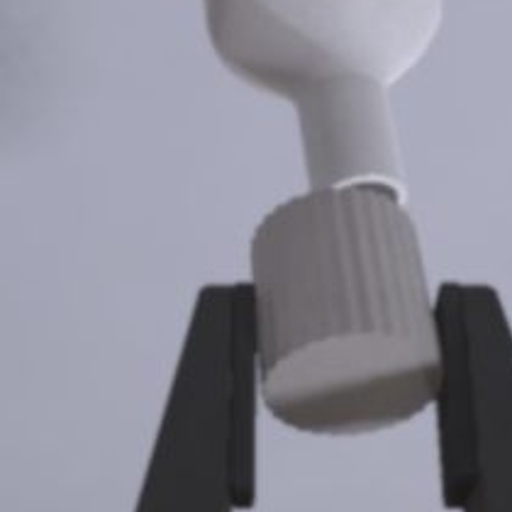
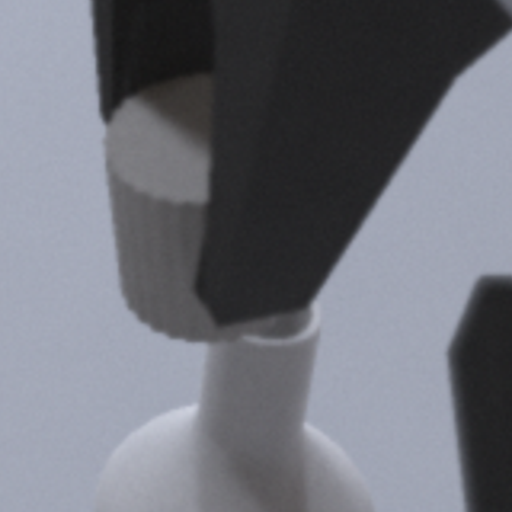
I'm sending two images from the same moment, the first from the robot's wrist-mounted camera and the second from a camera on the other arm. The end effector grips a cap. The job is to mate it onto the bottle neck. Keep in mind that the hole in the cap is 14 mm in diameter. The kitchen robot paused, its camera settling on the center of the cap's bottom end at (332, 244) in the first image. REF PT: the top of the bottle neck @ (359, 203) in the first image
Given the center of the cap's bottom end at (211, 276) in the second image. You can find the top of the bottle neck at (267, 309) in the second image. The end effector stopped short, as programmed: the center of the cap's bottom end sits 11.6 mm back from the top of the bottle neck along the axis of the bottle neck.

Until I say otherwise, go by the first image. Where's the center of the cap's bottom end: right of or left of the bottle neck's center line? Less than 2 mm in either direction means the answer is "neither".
left

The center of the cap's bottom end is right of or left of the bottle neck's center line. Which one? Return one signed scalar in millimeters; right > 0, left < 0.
-4.1

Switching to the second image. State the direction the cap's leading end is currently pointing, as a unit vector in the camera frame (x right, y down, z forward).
[0.12, 0.73, 0.67]

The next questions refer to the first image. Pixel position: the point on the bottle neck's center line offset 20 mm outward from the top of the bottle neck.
(386, 343)

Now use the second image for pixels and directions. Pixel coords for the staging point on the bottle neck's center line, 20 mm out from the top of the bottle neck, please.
(289, 165)

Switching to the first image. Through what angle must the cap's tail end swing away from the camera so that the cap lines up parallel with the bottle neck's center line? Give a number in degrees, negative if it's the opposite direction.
11

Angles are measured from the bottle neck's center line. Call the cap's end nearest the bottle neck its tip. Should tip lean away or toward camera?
toward

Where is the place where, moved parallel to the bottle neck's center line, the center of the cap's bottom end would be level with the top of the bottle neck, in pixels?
(318, 161)

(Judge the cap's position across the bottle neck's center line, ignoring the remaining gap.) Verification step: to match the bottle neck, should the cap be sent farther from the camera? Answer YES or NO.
YES

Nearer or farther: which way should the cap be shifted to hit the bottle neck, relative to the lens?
Farther

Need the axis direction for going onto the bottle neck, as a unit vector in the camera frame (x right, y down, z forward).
[-0.13, -0.86, 0.50]

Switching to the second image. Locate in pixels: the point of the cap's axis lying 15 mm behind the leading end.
(203, 171)

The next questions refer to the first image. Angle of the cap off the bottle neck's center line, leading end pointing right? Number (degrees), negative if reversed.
1

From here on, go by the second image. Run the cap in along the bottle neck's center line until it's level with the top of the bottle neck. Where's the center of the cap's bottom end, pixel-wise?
(200, 359)

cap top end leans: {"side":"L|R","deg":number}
{"side":"L","deg":8}
